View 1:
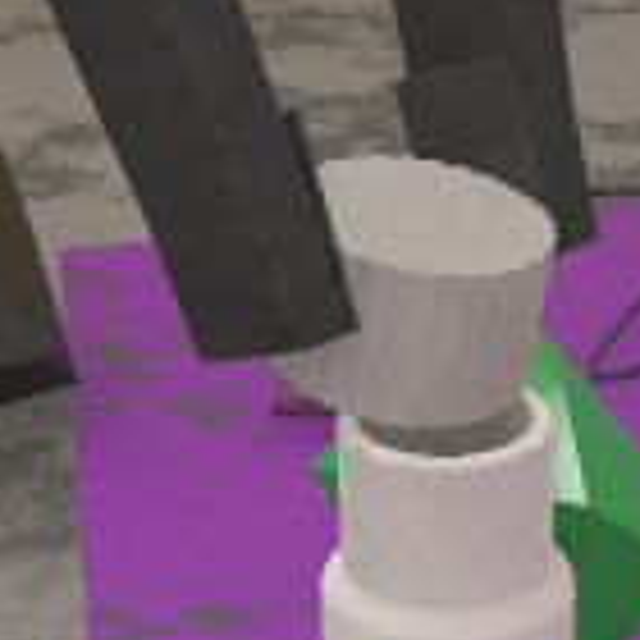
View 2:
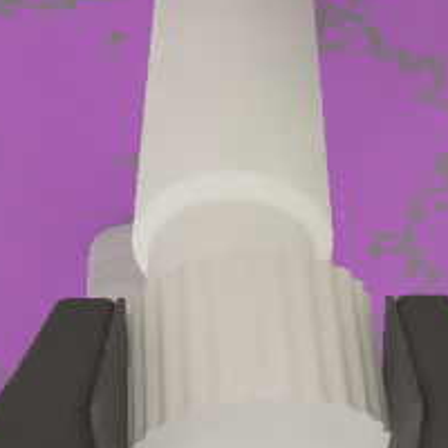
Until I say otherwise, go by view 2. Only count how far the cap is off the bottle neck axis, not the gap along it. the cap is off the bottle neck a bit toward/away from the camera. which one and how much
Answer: toward, 11.1 mm

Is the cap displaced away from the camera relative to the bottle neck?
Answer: No

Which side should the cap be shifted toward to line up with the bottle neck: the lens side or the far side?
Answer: the far side

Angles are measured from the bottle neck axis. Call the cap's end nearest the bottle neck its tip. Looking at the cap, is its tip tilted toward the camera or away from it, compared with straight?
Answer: toward

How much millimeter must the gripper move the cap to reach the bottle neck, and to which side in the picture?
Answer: 2.4 mm to the left

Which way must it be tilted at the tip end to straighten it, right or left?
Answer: right

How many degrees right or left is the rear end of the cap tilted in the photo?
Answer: 4° right.

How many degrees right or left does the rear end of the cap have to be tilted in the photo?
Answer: 4° left.
